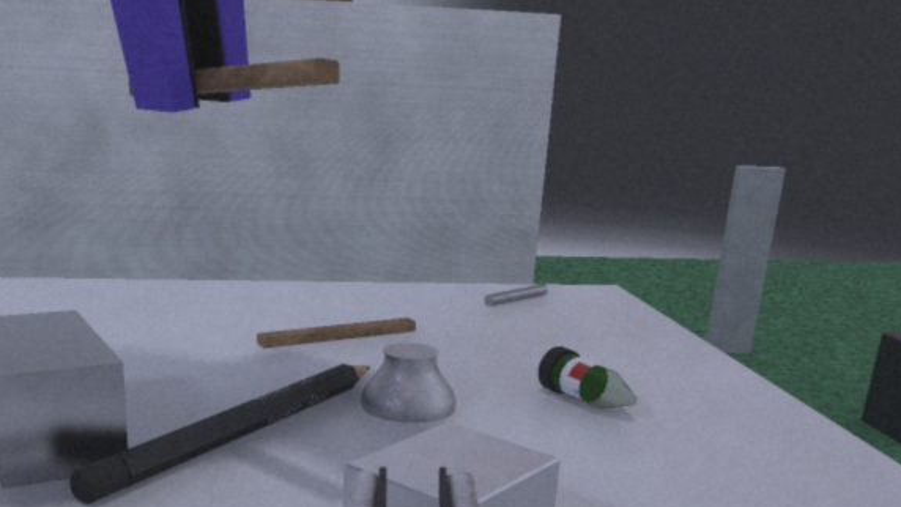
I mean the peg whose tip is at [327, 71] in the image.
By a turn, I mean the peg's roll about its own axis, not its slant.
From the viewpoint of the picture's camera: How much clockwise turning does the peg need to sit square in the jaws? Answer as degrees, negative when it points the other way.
-11
